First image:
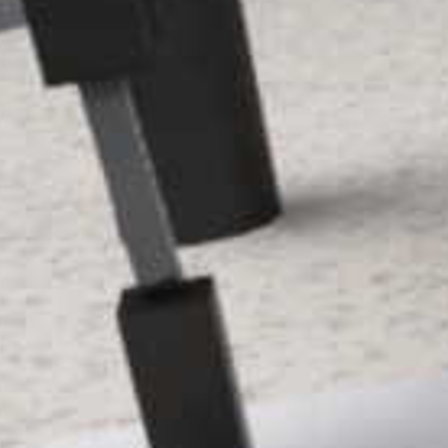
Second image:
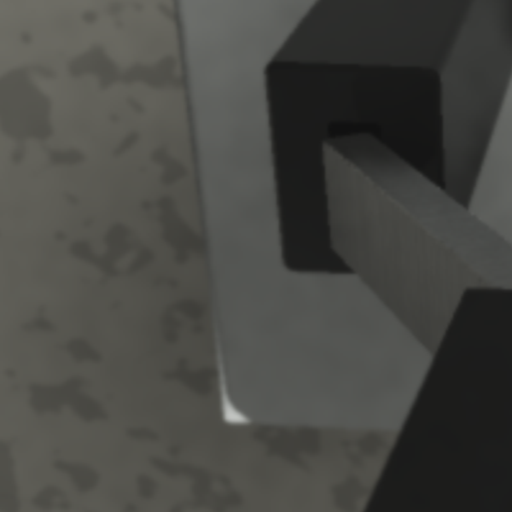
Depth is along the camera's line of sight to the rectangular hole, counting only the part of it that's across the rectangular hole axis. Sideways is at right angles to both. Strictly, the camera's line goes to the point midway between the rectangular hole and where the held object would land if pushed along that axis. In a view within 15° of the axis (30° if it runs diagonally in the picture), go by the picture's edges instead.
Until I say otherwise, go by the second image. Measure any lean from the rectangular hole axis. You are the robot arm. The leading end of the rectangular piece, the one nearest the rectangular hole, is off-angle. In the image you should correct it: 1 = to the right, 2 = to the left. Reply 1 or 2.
1
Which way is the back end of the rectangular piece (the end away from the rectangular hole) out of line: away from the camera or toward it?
Toward it
